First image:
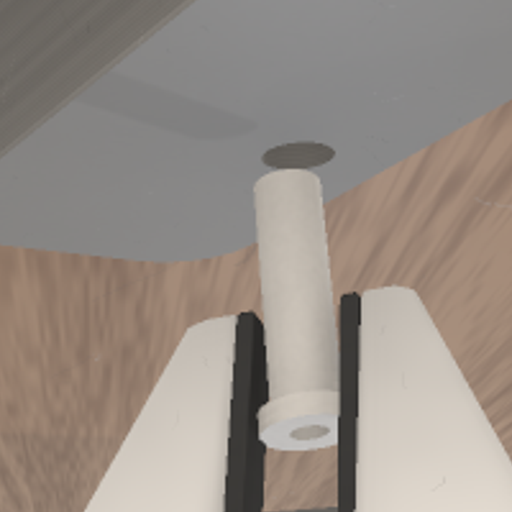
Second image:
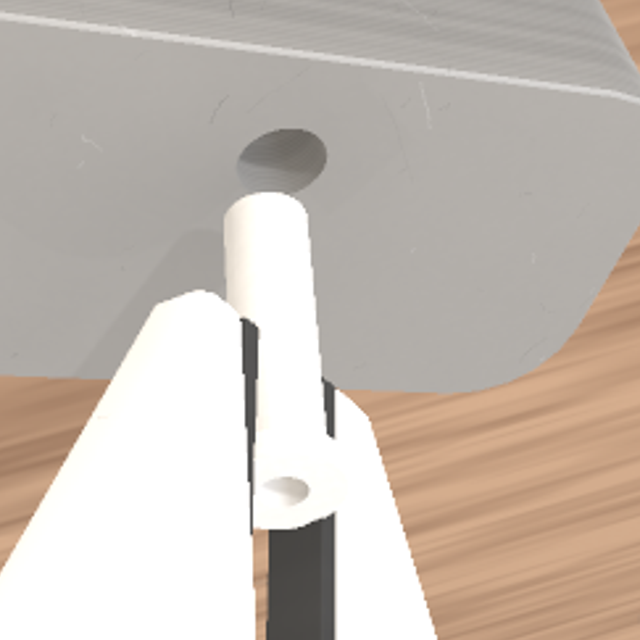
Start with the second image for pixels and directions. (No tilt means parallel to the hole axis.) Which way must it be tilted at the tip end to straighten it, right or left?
left
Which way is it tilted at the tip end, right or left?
right
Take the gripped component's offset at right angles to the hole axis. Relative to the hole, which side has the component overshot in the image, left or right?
Left
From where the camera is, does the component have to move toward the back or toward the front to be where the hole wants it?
front
